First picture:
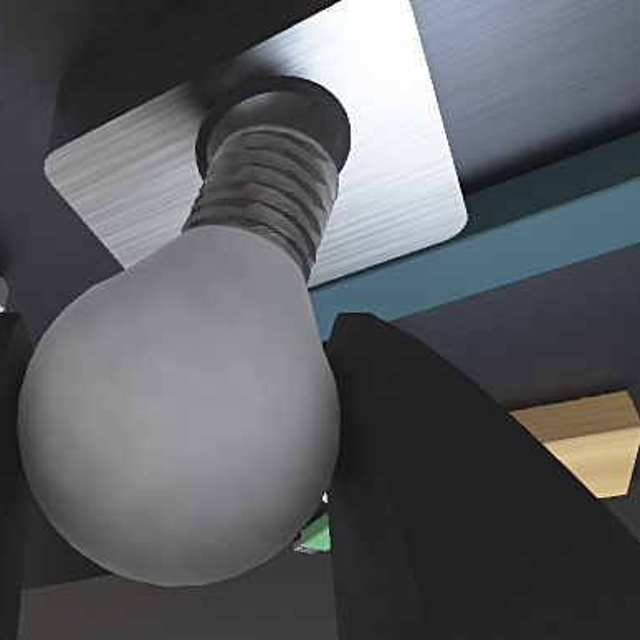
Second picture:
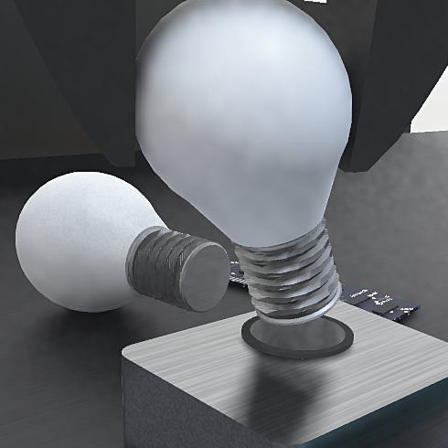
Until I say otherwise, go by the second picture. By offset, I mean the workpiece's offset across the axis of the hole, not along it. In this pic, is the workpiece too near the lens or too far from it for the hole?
Too far
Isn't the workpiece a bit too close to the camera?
No
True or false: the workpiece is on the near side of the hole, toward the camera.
False
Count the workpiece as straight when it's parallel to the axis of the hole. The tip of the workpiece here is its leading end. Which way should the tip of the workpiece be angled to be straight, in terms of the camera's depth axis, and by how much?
Toward the camera, 14.4°
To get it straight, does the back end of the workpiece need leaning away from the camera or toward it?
Away from the camera
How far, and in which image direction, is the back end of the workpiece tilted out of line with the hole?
16.4° to the left
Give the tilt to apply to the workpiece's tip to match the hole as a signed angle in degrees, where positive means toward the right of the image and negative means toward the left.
-16.4°
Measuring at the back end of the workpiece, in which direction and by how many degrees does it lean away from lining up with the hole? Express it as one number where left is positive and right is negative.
+16.4°
